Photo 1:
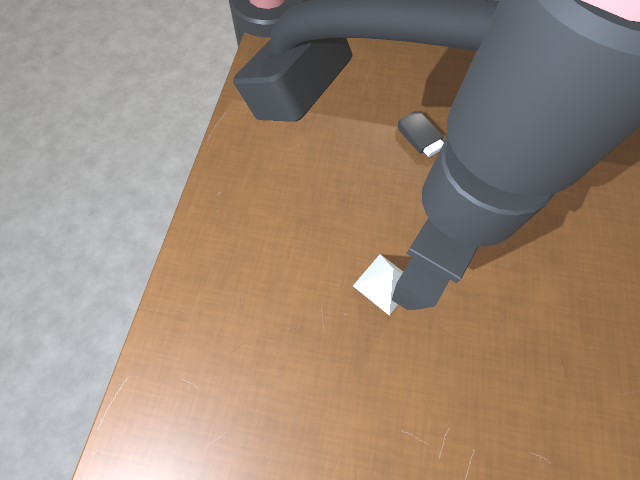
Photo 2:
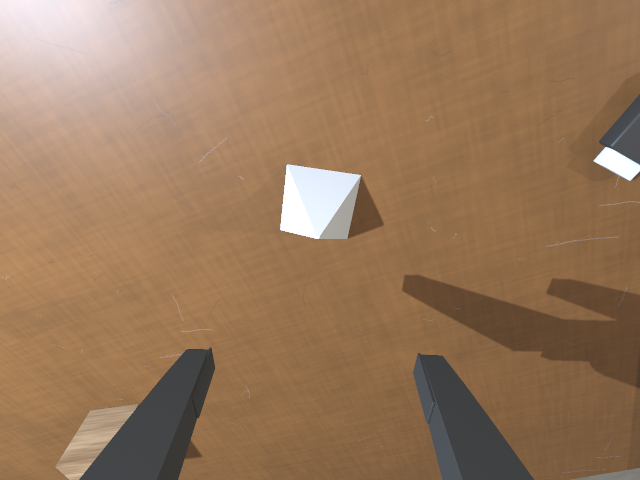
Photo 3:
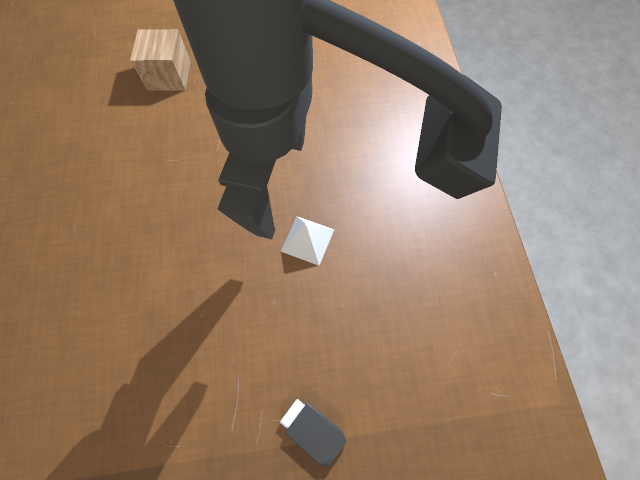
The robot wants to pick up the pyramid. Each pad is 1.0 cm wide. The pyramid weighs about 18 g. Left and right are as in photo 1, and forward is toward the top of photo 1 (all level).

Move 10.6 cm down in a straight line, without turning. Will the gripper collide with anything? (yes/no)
yes
